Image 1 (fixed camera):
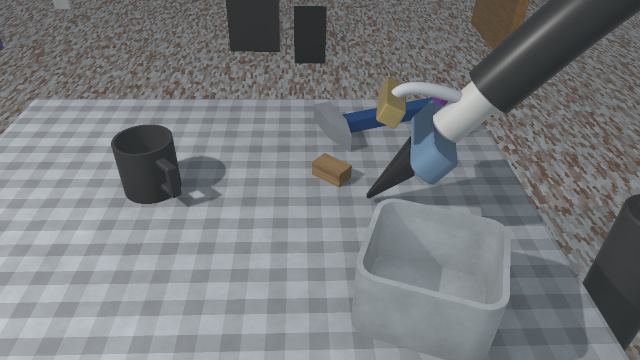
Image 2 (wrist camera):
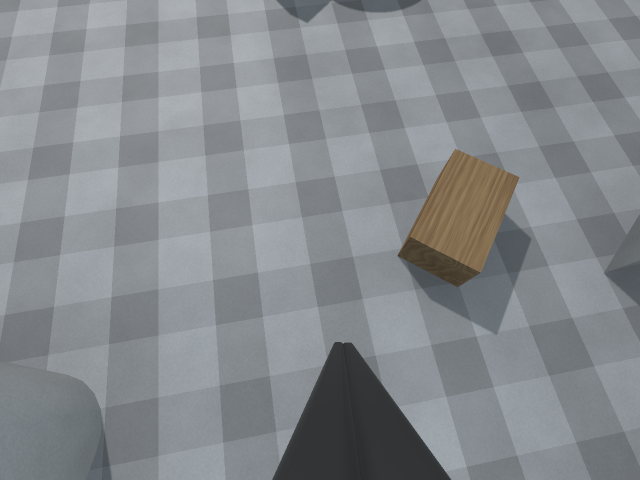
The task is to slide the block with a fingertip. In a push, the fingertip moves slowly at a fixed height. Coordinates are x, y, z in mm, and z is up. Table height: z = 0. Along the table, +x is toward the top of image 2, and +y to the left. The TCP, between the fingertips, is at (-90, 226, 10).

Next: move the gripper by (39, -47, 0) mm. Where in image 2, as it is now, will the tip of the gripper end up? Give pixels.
(452, 249)

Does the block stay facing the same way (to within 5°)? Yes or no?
No
